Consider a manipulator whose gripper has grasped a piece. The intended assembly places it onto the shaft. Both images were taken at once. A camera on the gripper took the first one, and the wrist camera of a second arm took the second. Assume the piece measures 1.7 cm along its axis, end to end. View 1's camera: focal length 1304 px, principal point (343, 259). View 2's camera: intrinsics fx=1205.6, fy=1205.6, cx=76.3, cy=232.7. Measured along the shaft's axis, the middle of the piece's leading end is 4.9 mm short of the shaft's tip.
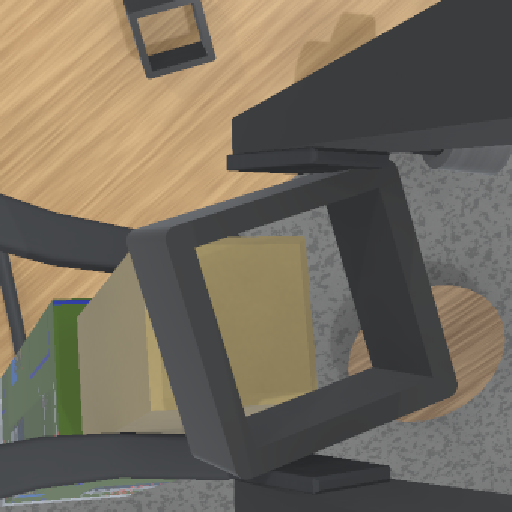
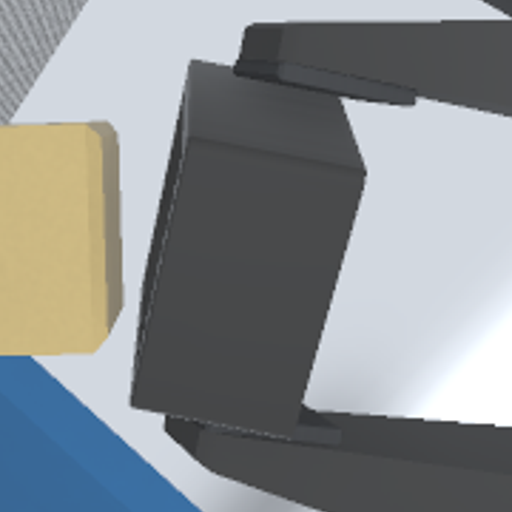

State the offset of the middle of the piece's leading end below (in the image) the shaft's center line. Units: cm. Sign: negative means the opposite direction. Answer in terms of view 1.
-0.04
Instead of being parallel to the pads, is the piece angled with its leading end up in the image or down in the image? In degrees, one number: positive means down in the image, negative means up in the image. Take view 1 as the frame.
0
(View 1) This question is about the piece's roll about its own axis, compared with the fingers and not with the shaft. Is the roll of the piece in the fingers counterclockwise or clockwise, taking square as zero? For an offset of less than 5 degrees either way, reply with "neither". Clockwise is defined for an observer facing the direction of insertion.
Counterclockwise
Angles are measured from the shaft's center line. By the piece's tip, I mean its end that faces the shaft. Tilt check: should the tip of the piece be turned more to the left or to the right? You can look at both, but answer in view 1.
right
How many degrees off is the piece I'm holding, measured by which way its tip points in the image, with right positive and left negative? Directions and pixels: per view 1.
-6°
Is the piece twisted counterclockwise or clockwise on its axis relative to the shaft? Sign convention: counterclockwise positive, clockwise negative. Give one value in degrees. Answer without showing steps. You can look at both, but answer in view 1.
17
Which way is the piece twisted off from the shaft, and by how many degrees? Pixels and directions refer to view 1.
Counterclockwise, 17°
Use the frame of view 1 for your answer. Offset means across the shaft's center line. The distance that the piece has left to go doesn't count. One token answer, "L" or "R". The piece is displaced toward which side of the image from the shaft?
R
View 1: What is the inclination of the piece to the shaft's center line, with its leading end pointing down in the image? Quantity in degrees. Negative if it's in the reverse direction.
-12
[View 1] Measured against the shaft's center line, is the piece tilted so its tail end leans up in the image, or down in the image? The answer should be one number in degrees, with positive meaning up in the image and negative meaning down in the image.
-12
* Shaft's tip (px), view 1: (233, 318)
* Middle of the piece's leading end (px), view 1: (266, 310)
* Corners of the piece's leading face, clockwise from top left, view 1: (122, 232), (336, 165), (398, 381), (193, 462)
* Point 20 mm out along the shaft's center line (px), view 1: (277, 287)
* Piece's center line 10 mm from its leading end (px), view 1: (296, 313)
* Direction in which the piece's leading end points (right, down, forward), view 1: [-0.41, 0.00, 0.91]
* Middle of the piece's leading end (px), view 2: (160, 223)
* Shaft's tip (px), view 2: (113, 228)
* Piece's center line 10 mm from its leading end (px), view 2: (252, 241)
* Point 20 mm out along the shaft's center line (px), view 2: (305, 224)
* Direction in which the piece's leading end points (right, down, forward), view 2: [-0.98, -0.19, 0.02]
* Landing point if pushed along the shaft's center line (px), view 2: (115, 224)
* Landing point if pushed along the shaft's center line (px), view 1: (256, 317)
